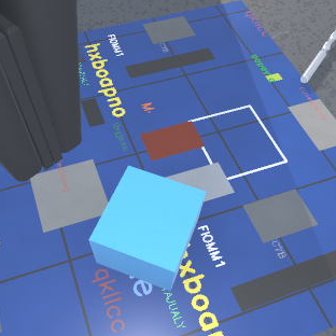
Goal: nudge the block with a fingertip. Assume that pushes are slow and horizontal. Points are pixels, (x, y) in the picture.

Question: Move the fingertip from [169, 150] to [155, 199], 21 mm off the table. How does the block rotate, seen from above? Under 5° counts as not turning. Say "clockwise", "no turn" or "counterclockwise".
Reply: no turn
